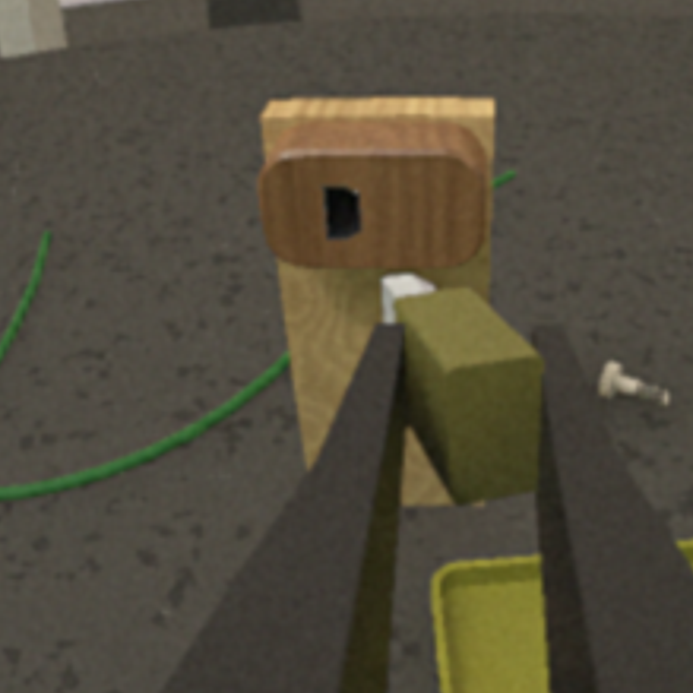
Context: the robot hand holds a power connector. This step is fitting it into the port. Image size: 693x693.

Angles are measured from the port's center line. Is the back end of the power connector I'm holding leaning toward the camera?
Yes.
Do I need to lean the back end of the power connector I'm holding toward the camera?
No.
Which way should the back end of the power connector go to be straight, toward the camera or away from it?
Away from the camera, by 18.2°.
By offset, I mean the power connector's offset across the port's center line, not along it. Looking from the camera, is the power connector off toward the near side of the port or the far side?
Near side
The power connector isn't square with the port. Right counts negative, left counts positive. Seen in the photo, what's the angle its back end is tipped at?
-14.2°
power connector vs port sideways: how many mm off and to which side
17.8 mm, right
